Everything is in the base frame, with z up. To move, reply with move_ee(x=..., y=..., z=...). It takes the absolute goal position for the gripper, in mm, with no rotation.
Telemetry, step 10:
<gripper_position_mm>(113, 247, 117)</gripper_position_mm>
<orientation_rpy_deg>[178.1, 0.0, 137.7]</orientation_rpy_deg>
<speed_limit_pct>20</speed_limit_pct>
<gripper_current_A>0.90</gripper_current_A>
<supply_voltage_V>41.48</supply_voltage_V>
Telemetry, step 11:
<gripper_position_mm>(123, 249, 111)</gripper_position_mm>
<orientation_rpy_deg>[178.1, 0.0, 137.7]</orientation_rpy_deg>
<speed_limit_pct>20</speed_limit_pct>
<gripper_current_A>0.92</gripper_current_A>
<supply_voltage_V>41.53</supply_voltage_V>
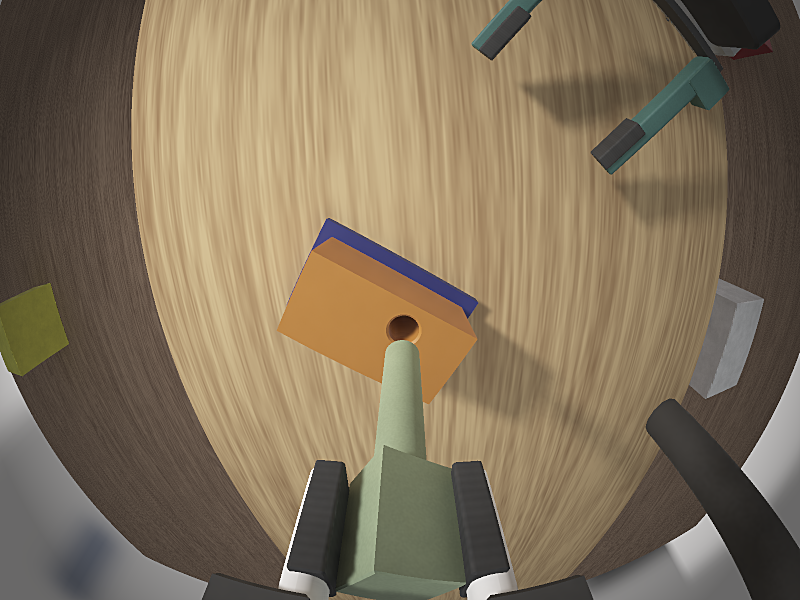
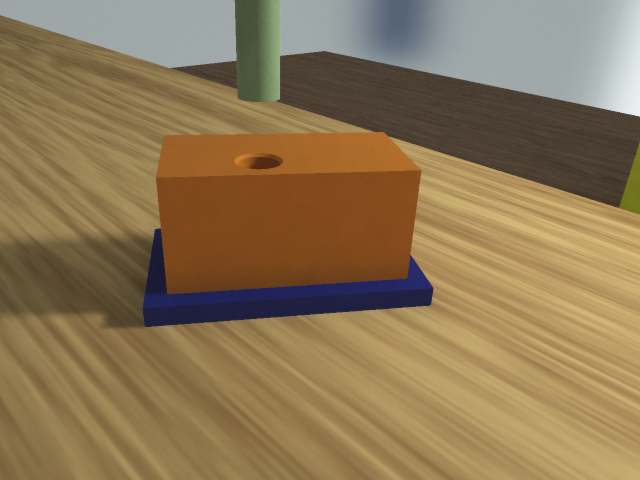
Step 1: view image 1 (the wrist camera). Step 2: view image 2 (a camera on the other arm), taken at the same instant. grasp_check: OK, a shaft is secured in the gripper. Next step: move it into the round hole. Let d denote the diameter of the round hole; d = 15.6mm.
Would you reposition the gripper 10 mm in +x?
move_ee(x=133, y=249, z=111)
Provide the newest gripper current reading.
0.92 A
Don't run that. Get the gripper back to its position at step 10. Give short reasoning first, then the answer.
Now at (123, 249, 111)
Move by (-10, -2, 6)
x: 123 - 10 = 113
y: 249 - 2 = 247
z: 111 + 6 = 117
=> move_ee(x=113, y=247, z=117)
